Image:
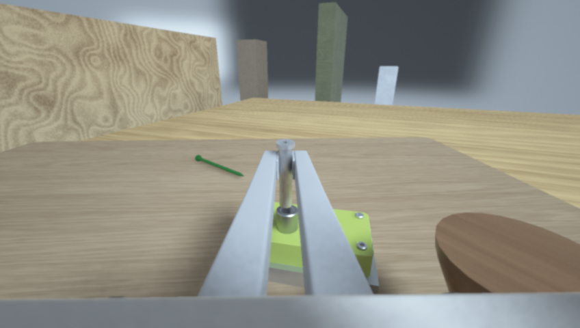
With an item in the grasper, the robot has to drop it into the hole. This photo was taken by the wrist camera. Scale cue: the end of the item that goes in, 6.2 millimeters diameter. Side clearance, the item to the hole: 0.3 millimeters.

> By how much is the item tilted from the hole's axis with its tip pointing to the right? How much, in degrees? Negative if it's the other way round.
0
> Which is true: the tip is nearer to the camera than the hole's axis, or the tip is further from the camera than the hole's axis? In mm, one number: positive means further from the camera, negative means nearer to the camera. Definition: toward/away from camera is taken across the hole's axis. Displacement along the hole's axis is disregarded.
-3.5
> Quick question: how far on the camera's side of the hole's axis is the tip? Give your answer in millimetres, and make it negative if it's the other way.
+3.5
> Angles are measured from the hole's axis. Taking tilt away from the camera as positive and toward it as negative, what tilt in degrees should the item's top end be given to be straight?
+3°
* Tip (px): (285, 204)
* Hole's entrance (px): (287, 209)
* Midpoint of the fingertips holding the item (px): (285, 158)
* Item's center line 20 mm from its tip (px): (285, 169)
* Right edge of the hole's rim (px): (293, 209)
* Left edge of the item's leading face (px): (279, 204)
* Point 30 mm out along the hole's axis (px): (287, 156)
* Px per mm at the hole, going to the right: 1.9
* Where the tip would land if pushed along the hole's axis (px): (285, 213)
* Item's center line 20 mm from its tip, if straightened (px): (285, 168)
